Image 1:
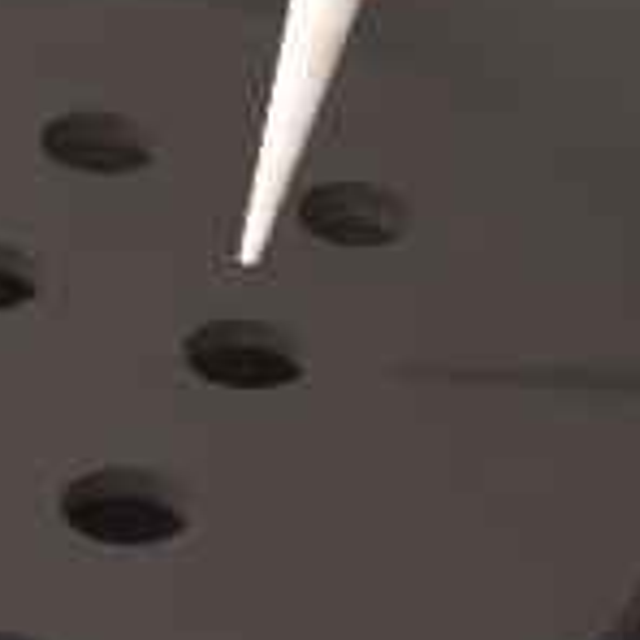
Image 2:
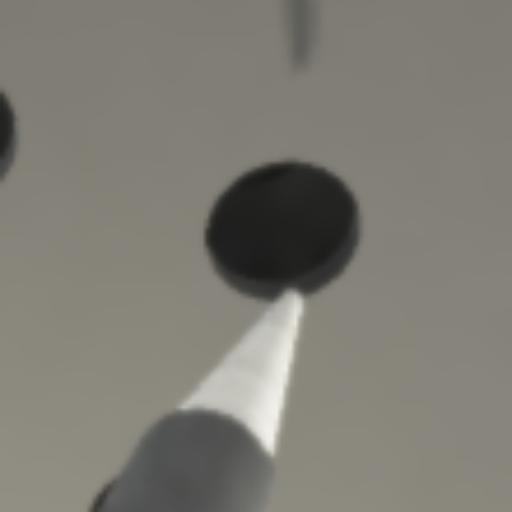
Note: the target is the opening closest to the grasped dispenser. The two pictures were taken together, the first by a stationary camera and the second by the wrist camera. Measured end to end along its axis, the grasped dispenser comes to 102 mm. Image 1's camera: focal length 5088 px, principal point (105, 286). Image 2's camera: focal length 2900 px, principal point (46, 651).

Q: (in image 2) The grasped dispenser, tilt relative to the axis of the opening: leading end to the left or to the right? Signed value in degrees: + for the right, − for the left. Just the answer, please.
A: 13

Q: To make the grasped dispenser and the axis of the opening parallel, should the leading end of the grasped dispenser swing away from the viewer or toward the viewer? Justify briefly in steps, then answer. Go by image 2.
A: Leading end at (290, 301)
30 mm back along its center line: (232, 416)
If it were straight, that would be at (346, 487)
The difference has a component of 87.1 px toward the viewer
At about 10.71 px/mm, that's 87.1 / 10.71 = 8.1 mm
Its rear end leans asin(8.1 / 30) = 16° that way, so its leading end points away from the viewer
Final answer: Toward

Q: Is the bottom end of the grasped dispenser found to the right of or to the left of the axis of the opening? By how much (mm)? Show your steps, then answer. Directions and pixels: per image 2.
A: Leading end at (290, 301), opening at (283, 232)
Gap along the axis ≈ 11.6 mm
Pushed straight in, it lands at (272, 237)
Its miss has a component of 12.2 px to the left
Scale that way ≈ 11.18 px/mm
Offset = 12.2 / 11.18 = 1.1 mm
Final answer: Left, 1.1 mm
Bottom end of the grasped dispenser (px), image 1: (248, 261)
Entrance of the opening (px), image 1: (246, 353)
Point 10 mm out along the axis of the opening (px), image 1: (251, 278)
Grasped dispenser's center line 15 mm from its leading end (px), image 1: (286, 134)
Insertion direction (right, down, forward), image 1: [-0.05, 0.83, 0.55]
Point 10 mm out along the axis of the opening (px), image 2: (299, 286)
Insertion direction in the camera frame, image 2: [-0.08, -0.59, 0.81]
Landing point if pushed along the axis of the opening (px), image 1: (242, 348)

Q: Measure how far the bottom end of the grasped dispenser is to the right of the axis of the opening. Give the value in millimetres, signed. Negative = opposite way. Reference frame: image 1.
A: -0.5

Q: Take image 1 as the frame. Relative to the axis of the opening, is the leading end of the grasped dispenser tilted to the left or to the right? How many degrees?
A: Left, 12°
